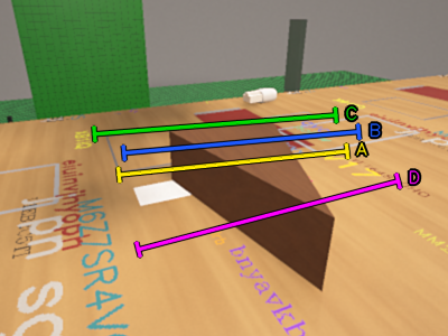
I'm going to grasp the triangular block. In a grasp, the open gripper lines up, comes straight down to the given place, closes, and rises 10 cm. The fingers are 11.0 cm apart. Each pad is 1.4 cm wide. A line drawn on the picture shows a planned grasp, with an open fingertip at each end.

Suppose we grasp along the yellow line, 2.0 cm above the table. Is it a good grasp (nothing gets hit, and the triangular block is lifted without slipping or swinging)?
Yes.
